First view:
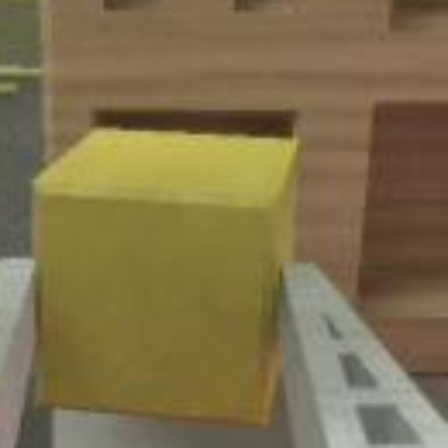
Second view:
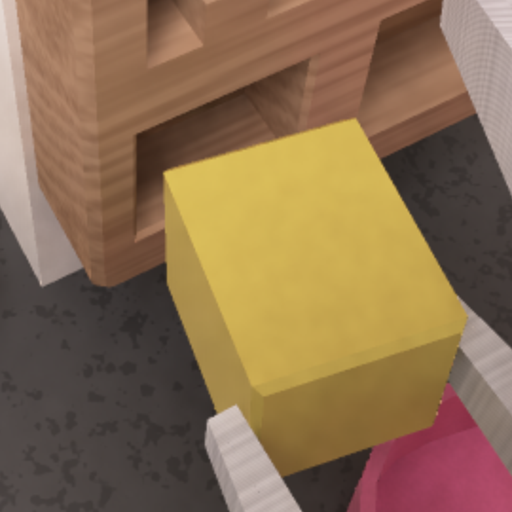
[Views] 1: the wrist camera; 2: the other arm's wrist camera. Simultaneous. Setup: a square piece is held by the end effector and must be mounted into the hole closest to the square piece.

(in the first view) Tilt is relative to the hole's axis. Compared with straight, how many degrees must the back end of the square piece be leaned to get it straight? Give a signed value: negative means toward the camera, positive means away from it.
+5.7°
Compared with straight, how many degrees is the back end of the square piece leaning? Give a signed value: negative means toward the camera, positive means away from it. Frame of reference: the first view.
-5.7°
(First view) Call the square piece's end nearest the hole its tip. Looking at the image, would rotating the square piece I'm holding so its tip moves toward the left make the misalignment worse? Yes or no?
No
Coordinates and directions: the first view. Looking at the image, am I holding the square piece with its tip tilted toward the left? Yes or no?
No
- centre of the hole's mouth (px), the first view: (193, 209)
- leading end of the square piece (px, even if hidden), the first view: (194, 231)
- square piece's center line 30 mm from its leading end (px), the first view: (159, 292)
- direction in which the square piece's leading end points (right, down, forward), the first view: [0.17, -0.34, 0.92]
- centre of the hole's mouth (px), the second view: (223, 151)
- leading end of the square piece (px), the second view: (254, 198)
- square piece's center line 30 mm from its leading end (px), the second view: (333, 366)
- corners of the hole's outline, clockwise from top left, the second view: (139, 136), (314, 59), (294, 164), (139, 237)
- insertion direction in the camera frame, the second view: [-0.47, -0.70, 0.54]
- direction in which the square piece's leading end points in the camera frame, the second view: [-0.31, -0.70, 0.65]
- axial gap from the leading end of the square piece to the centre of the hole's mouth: 10 mm
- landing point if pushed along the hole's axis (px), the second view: (223, 151)
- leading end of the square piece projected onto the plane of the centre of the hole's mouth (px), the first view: (193, 210)
